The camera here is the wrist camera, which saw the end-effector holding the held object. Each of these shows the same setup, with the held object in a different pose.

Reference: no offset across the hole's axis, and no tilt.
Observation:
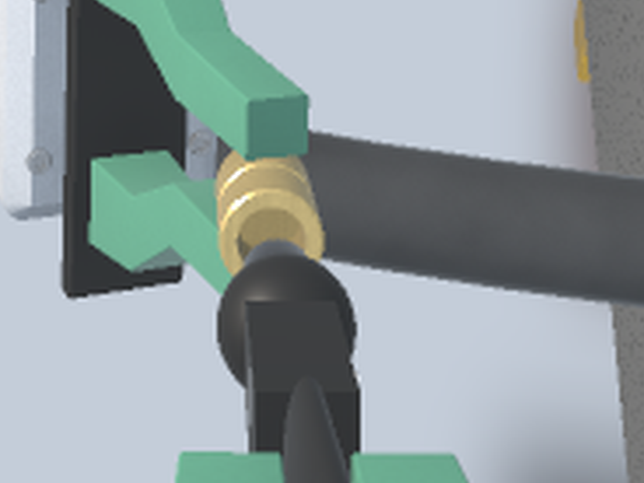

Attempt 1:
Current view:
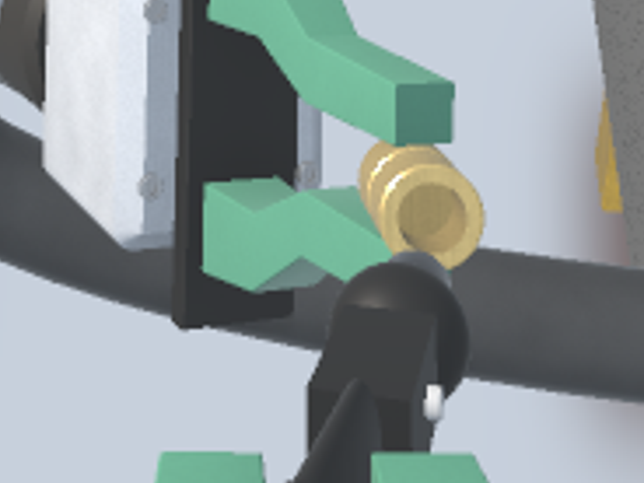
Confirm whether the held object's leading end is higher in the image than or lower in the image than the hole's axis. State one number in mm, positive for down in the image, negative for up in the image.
+5
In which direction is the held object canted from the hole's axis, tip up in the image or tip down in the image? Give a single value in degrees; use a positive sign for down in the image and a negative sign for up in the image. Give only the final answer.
-5.0
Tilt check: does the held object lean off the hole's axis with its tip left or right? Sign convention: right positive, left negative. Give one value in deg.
+17.2

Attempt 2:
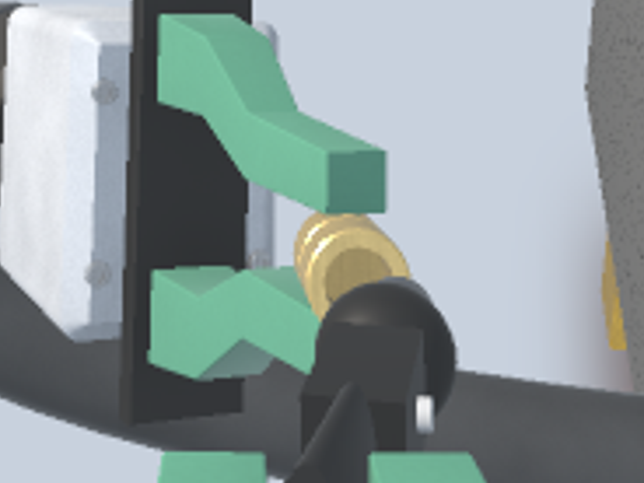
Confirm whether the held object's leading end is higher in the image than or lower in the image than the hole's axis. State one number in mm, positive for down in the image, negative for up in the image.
+1
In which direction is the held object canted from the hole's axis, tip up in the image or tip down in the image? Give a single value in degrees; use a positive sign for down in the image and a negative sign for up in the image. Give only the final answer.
-6.6
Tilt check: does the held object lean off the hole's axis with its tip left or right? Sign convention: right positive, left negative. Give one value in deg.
+15.1

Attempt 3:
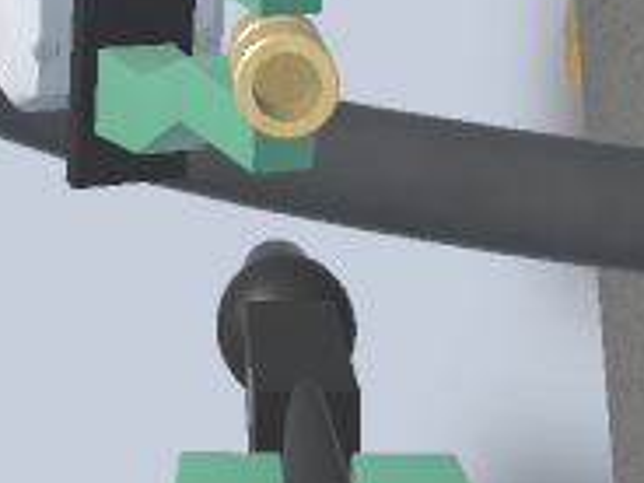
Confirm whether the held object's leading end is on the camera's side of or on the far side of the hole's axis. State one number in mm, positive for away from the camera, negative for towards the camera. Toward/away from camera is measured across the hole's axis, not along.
+20
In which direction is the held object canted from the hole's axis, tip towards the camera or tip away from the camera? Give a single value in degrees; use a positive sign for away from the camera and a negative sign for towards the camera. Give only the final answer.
-0.2
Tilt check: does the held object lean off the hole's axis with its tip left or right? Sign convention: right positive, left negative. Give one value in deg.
+0.3
